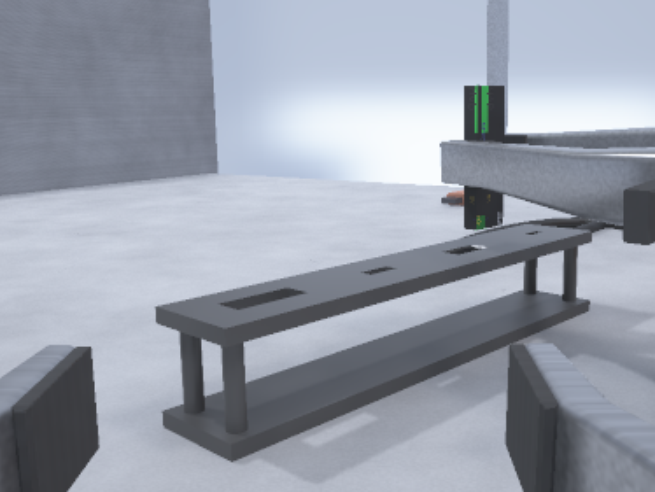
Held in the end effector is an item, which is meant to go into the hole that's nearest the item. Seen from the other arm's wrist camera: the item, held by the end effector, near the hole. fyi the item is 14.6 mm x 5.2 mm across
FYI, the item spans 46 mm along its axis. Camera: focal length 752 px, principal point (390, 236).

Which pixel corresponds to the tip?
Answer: (483, 226)

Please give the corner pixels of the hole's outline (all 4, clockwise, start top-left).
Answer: (443, 251), (472, 245), (486, 247), (458, 254)

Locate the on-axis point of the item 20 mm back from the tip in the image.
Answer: (484, 166)

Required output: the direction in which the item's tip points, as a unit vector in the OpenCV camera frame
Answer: [0.01, 0.99, 0.17]

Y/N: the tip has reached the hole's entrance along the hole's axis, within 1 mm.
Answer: No

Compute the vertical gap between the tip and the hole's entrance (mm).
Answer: 6.4

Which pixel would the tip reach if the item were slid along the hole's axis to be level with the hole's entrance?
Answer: (483, 245)
